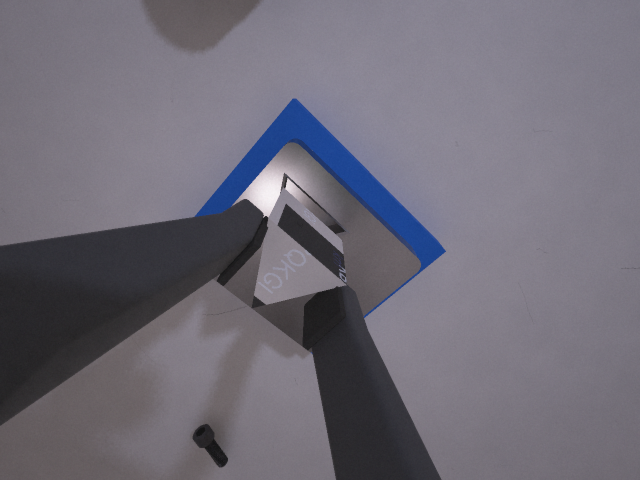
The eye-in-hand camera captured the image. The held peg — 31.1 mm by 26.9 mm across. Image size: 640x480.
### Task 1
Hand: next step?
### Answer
It's lined up and straight, so slide it straight in.
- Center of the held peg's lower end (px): (298, 229)
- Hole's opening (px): (300, 221)
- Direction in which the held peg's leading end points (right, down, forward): [0.03, -0.40, 0.92]
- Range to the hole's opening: 14.2 cm
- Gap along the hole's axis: 8.5 mm
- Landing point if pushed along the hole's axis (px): (299, 222)
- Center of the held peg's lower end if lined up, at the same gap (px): (299, 228)
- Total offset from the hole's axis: 0.6 mm
